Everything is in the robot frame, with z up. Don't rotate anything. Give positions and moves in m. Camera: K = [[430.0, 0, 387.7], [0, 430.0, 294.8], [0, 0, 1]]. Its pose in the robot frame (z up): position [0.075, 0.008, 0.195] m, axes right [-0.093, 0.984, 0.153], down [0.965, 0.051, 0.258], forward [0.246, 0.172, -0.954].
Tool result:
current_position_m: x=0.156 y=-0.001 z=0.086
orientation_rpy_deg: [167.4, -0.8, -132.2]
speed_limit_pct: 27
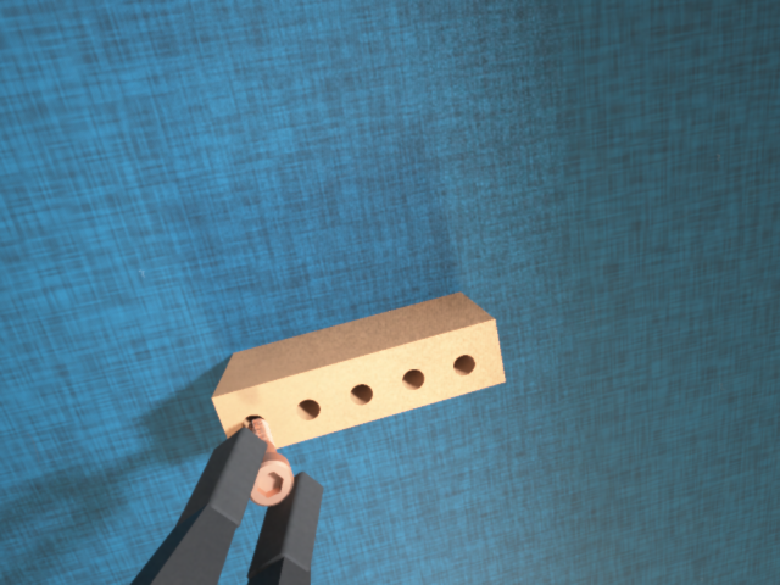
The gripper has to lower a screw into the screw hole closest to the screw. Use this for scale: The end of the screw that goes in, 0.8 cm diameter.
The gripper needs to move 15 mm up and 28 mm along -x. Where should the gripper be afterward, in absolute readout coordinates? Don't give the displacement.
x=0.128 y=-0.001 z=0.101
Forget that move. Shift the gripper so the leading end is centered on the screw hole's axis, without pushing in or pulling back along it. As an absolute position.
x=0.158 y=-0.003 z=0.086
